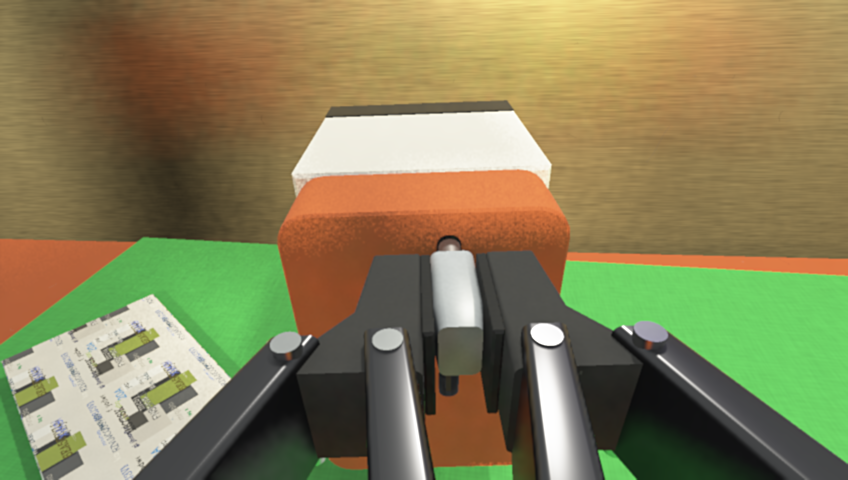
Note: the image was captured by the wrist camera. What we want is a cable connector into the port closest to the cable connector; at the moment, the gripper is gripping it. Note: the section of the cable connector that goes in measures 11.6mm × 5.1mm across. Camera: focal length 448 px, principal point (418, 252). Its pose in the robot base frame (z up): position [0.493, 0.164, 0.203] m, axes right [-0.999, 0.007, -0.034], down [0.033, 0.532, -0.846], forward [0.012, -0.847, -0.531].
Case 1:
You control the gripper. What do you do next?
It's lined up and straight, so slide it straight in.
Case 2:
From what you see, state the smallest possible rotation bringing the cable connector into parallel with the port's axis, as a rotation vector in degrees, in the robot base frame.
[0, 0, 0]
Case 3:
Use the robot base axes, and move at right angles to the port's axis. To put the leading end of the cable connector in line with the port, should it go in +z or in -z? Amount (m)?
0.0000 m
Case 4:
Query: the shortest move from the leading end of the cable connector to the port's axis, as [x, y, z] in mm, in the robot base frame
[0.0, 0.0, 0.0]
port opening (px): (449, 257)
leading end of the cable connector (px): (449, 259)
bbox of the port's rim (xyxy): [436, 234, 461, 278]
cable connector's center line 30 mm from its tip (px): (460, 350)
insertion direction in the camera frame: [-0.01, -0.53, 0.85]
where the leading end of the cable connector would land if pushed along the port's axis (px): (449, 257)
